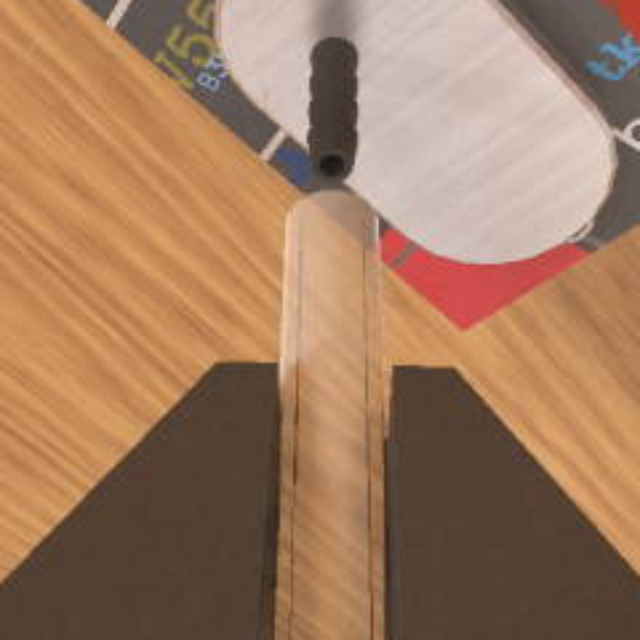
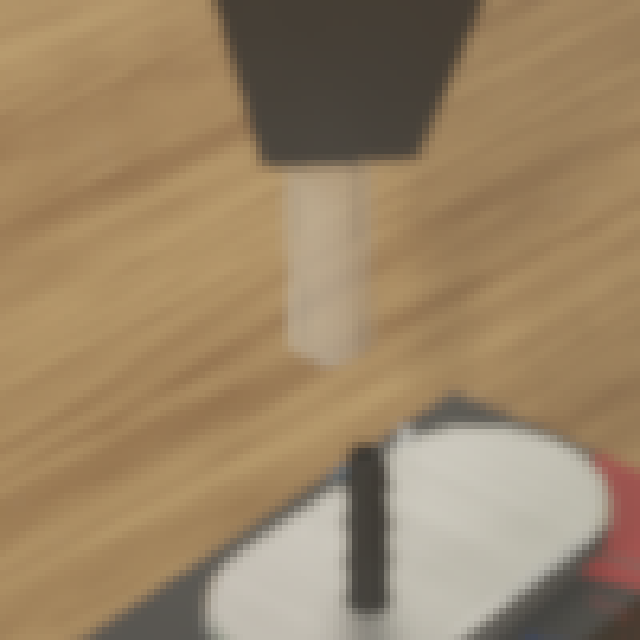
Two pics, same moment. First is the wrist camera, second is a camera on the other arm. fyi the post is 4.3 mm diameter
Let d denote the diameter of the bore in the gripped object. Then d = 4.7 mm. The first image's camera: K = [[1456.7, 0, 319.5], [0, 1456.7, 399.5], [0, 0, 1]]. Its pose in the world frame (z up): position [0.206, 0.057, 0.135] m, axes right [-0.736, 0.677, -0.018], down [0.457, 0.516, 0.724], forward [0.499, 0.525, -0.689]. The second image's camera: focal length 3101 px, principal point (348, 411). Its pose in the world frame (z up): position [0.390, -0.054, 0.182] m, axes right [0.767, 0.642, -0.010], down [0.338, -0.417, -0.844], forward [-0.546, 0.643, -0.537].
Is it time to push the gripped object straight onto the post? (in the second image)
Not yet. Shift the gripped object 2.8 mm right. Then push it straight on.
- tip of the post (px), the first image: (332, 166)
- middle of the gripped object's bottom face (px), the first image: (332, 224)
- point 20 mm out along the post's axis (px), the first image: (328, 343)
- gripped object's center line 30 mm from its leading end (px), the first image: (331, 553)
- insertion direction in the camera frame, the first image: [0.02, -0.72, 0.69]
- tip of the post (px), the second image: (367, 452)
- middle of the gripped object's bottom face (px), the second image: (331, 344)
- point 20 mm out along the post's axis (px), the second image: (365, 239)
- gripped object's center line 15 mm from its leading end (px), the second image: (327, 177)
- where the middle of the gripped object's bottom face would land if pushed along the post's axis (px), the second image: (333, 454)
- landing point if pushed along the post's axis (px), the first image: (333, 136)
